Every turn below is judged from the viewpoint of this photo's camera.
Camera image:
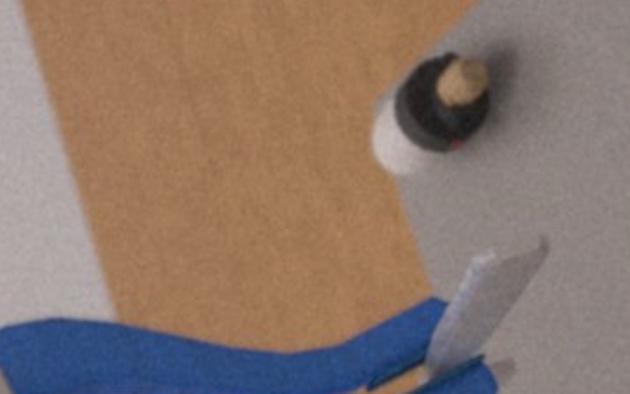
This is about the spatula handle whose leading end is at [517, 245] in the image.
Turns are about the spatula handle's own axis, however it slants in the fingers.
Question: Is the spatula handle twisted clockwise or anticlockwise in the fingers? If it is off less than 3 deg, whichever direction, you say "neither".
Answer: clockwise
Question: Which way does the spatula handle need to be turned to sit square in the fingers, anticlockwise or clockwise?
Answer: anticlockwise
